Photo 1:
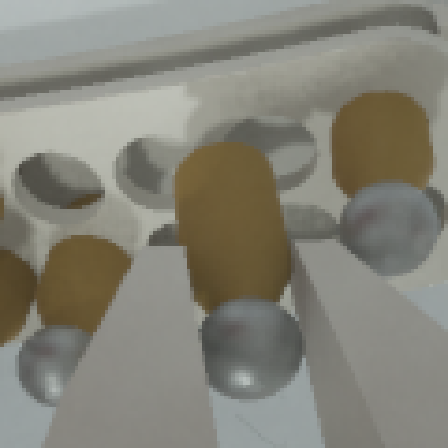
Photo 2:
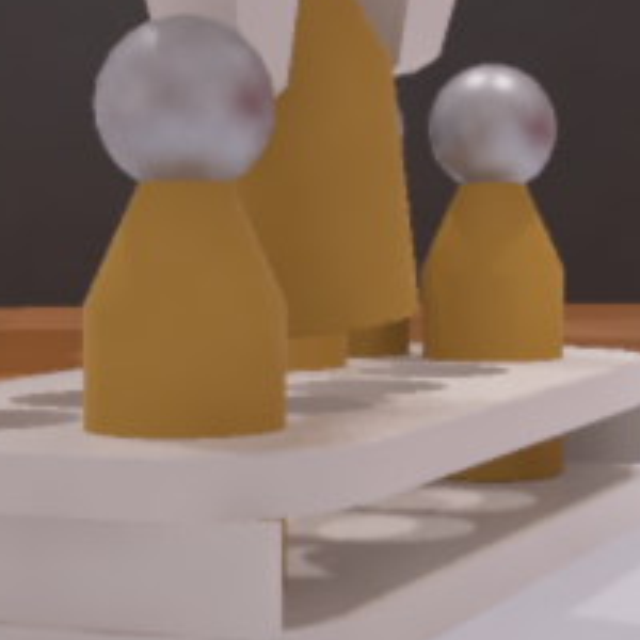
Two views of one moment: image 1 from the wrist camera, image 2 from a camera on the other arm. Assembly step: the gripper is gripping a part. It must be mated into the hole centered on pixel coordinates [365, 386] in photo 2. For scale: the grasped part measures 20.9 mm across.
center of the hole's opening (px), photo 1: (161, 174)
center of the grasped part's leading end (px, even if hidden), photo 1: (223, 179)
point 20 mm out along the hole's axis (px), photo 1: (148, 229)
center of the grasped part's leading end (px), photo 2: (331, 318)
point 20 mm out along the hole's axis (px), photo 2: (365, 227)
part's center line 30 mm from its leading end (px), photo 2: (302, 67)
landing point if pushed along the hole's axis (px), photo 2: (331, 398)
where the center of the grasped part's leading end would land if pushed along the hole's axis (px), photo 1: (227, 154)
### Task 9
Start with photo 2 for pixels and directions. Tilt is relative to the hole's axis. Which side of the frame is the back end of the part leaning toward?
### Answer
Left
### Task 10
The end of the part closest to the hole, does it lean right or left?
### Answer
It leans right.
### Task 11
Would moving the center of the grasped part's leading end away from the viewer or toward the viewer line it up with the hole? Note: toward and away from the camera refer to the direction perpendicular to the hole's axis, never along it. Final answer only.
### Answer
away
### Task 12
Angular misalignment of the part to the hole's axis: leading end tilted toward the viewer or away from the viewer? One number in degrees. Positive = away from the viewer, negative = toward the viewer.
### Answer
7
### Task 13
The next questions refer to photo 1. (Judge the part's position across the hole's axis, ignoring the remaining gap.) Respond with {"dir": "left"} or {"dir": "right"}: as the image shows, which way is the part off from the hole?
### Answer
{"dir": "right"}
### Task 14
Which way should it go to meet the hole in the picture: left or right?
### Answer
Left
